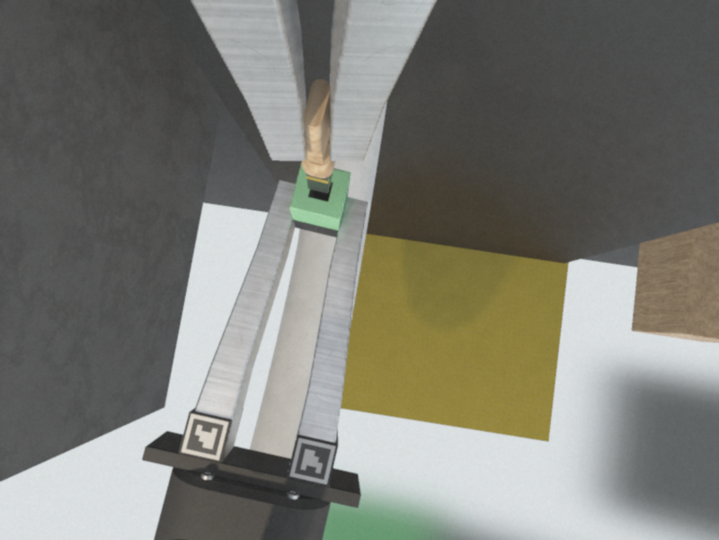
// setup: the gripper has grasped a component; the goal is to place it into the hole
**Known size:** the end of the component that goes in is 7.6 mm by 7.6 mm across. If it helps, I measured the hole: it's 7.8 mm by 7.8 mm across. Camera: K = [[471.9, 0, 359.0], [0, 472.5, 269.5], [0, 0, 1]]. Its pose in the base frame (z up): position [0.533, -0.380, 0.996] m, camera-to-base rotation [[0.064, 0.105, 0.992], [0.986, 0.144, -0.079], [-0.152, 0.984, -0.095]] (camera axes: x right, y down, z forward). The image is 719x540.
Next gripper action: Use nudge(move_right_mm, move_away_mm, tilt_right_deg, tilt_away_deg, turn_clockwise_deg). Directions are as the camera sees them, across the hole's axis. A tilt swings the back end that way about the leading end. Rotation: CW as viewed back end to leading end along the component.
nudge(0.0, -0.1, 0, 0, 0)

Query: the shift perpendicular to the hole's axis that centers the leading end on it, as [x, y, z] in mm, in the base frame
[0.0, 0.0, 0.1]

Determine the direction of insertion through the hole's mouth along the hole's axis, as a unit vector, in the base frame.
[0.99, -0.12, 0.05]

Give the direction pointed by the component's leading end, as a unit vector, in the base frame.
[0.99, -0.13, 0.05]

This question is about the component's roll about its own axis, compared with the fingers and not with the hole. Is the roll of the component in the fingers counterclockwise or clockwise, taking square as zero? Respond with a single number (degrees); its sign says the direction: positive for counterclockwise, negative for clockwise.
-14
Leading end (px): [320, 181]
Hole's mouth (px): [320, 189]
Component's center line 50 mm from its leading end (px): [317, 121]
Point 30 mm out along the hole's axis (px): [319, 161]
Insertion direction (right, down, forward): [-0.07, 0.14, 0.99]
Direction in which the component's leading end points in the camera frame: [-0.07, 0.14, 0.99]
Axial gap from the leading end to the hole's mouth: 9.4 mm
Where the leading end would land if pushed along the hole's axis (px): [320, 189]
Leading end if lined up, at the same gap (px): [320, 181]
